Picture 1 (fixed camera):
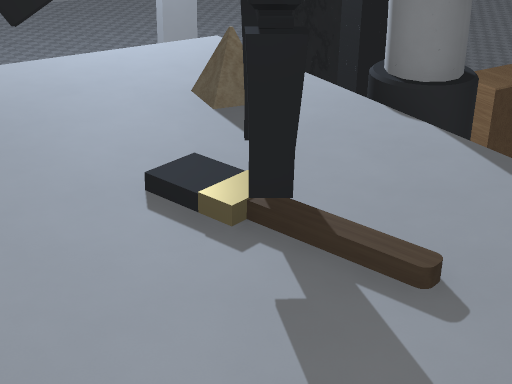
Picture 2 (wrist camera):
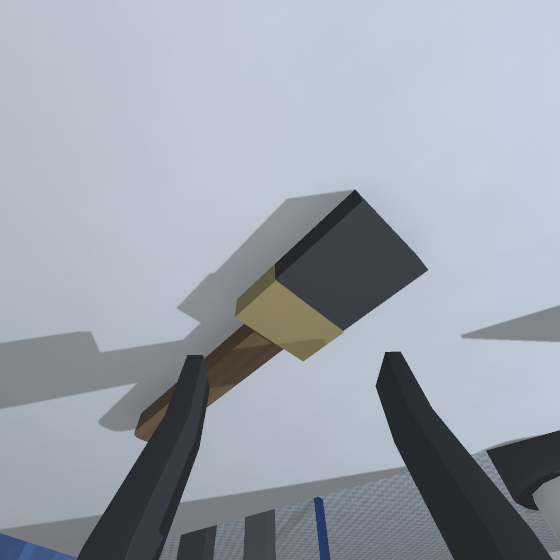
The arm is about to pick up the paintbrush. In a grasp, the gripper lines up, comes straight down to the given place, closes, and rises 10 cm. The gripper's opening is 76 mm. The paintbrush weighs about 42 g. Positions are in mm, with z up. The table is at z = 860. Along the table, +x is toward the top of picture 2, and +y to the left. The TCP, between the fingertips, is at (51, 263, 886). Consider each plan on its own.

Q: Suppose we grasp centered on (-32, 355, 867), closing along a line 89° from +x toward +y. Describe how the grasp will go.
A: A finger catches its edge, and pushes it aside.

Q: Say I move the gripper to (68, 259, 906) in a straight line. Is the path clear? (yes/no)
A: yes

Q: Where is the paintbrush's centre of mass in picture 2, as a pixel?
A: (265, 334)

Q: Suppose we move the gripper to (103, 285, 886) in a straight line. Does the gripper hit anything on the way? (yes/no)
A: no

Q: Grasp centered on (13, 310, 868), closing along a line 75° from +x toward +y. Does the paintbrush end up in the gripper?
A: Yes

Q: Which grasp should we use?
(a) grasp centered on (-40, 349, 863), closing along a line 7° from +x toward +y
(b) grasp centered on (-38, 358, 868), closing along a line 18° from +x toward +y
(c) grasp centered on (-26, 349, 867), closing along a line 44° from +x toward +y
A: (c)
